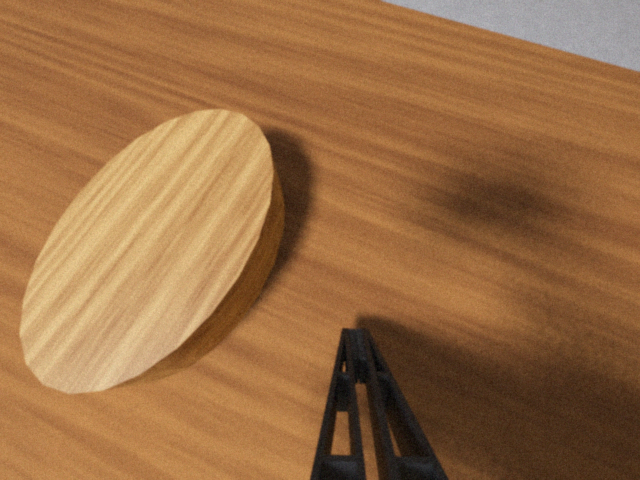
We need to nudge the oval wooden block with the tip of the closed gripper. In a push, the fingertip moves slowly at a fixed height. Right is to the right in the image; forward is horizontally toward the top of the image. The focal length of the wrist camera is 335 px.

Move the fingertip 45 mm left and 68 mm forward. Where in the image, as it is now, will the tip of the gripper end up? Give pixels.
[250, 185]

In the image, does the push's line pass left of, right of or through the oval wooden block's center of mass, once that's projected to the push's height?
Right of it

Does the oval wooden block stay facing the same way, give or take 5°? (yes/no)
no

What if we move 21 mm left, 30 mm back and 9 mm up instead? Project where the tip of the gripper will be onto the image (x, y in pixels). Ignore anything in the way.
[297, 432]

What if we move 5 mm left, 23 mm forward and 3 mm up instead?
[340, 278]

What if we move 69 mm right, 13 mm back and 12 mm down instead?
[524, 373]
